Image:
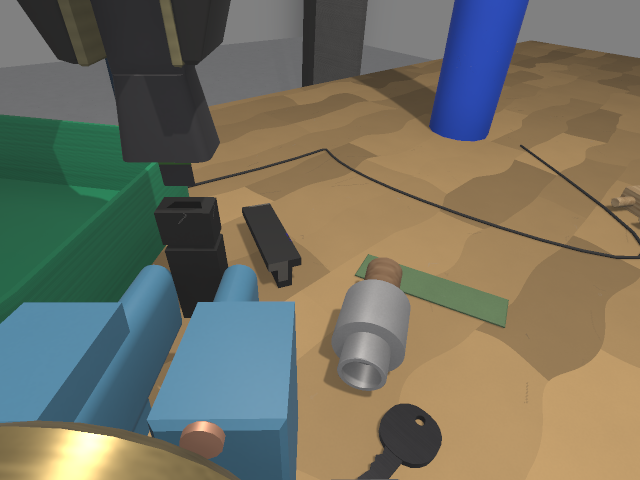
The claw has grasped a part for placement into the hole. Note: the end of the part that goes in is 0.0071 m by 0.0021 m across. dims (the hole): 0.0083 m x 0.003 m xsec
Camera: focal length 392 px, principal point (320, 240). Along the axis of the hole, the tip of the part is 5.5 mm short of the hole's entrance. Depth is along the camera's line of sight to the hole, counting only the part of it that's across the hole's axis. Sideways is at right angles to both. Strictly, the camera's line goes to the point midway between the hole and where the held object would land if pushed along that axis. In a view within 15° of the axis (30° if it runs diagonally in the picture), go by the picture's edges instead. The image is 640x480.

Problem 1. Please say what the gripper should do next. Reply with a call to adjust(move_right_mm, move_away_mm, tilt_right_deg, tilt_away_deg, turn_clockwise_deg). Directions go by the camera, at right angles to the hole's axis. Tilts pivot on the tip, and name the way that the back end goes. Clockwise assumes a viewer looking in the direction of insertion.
adjust(0.0, 0.0, 0, 0, 0)
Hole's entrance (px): (185, 204)
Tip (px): (181, 183)
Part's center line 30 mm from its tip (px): (147, 35)
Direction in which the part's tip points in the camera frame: [0.00, 0.81, 0.59]
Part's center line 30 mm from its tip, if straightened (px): (147, 35)
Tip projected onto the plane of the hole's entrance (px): (186, 204)
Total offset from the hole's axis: 0.0 mm
